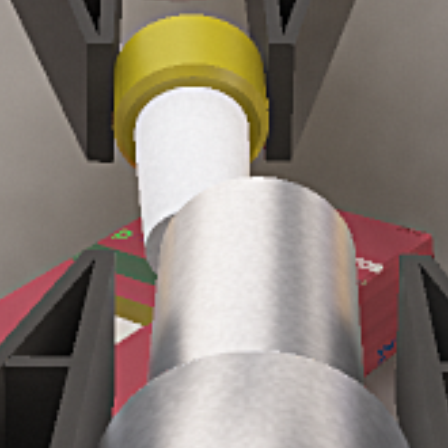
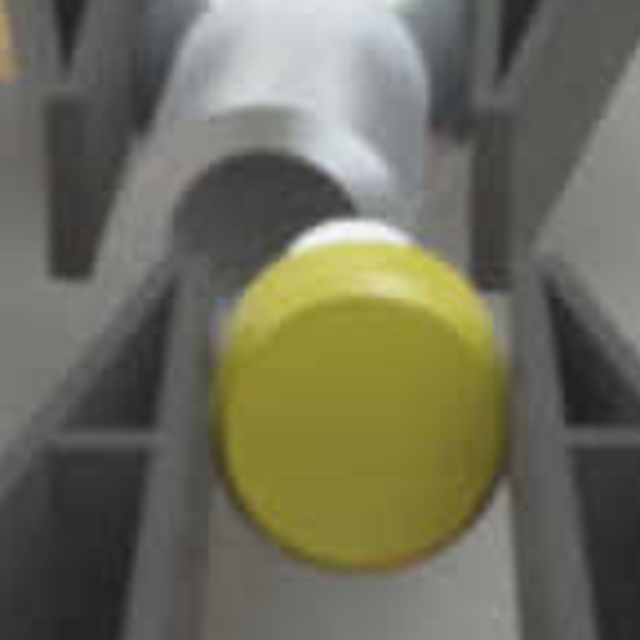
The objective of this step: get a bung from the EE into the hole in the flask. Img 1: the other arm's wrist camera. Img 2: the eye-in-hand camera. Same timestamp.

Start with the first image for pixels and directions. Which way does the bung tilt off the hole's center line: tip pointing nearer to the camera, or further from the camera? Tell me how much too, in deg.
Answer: further, 9 deg

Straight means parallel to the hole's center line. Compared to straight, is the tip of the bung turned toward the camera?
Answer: No

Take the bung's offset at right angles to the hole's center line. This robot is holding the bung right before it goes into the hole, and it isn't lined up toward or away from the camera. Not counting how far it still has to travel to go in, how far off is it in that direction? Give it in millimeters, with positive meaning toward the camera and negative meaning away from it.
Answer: -2.0 mm

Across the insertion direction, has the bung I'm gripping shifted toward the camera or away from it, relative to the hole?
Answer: It has shifted away from the camera.
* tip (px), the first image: [197, 248]
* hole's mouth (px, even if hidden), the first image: [257, 262]
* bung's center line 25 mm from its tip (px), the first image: [189, 96]
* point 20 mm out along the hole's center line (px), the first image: [259, 159]
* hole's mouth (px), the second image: [266, 244]
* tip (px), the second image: [353, 302]
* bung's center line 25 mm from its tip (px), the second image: [360, 405]
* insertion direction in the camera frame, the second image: [0.03, -0.21, 0.98]
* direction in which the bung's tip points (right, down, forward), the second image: [-0.05, -0.05, 1.00]
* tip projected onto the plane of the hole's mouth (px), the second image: [357, 272]
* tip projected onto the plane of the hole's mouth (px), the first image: [195, 277]

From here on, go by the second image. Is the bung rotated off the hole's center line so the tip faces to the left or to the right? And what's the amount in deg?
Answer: left, 3 deg

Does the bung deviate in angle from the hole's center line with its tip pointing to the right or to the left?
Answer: left
